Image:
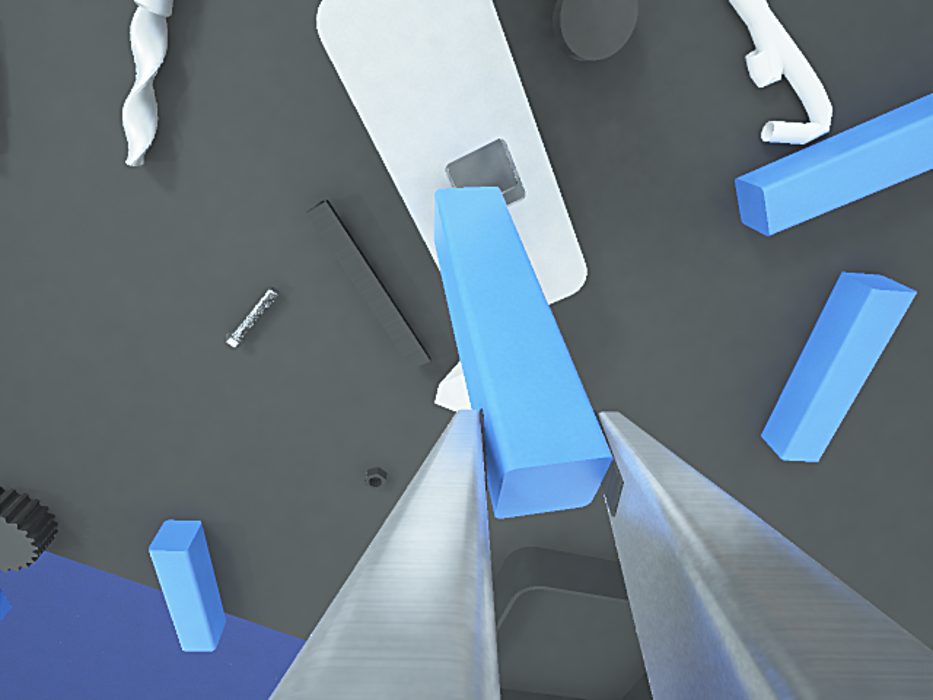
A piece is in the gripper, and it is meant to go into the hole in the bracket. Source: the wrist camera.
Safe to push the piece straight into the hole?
No. Swing the piece's tail end 7 degrees to the left and 18 degrees toward the top of the picture, pivoting on its tip. Twist it 26 degrees anticlockwise, as seen from its tail end. Shift the piece 6 mm to the right and 8 mm toward the top of the picture. Then guide it straight in.
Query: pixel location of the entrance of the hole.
[486, 182]
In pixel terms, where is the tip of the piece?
[466, 217]
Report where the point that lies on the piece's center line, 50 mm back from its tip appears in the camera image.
[505, 344]
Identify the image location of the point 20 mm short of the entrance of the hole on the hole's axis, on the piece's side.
[493, 197]
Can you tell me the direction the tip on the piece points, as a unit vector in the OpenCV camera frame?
[-0.17, -0.73, 0.66]
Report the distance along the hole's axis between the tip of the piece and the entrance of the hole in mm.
Unclear from nearly end-on: about 4 to 20 mm. A look from the side would settle it.
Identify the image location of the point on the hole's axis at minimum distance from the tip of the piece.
[489, 188]
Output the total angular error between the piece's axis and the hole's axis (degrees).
20 degrees
